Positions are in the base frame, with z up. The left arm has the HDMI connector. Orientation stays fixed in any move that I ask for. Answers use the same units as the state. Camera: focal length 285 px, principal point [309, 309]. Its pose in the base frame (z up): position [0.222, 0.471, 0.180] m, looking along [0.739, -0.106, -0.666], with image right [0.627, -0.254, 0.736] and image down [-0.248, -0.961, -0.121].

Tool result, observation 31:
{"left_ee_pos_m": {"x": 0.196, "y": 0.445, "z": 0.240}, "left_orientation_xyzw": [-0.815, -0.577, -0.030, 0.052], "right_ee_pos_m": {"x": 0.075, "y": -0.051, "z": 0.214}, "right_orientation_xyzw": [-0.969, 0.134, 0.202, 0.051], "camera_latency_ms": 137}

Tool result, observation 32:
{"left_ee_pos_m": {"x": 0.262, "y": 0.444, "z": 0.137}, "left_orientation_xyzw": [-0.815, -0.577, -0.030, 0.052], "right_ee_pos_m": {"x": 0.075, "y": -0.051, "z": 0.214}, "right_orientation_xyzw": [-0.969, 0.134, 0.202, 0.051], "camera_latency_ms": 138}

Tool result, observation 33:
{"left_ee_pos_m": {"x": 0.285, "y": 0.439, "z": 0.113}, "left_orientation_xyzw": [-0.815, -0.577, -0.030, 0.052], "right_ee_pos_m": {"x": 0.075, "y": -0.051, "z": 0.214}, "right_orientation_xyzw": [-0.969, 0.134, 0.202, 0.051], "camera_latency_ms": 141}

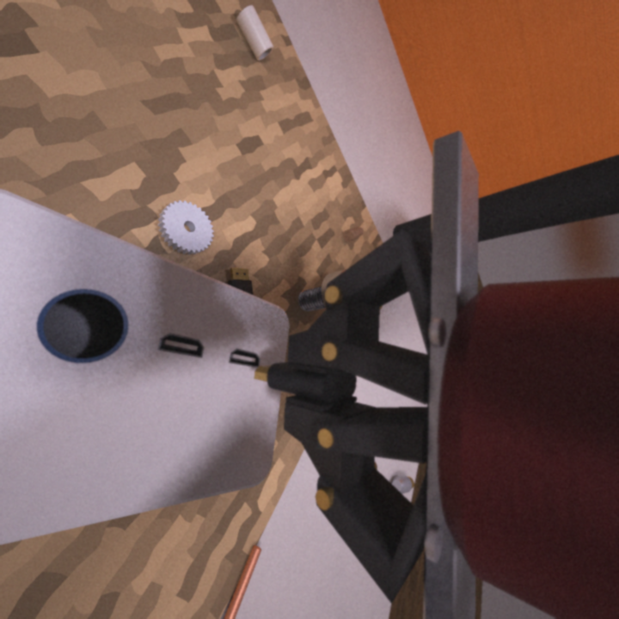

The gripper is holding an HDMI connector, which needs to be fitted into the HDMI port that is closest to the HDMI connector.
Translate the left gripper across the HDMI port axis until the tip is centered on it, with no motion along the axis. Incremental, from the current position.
{"x": 0.000, "y": 0.005, "z": 0.000}

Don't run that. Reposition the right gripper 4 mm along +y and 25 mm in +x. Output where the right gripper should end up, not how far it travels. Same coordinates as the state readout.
{"x": 0.100, "y": -0.047, "z": 0.214}
